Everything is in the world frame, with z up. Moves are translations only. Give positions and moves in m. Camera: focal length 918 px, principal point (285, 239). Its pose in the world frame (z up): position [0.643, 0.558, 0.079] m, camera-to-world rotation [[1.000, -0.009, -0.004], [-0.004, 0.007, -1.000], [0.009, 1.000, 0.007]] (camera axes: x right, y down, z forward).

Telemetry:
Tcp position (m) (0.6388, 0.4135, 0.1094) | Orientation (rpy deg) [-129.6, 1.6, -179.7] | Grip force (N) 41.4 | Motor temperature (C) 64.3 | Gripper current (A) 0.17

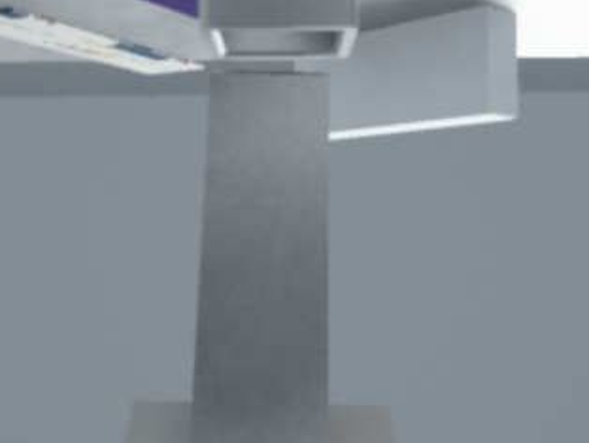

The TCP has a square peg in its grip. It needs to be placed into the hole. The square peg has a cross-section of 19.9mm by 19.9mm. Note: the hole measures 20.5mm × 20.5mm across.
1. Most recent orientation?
[-129.6, 1.6, -179.7]
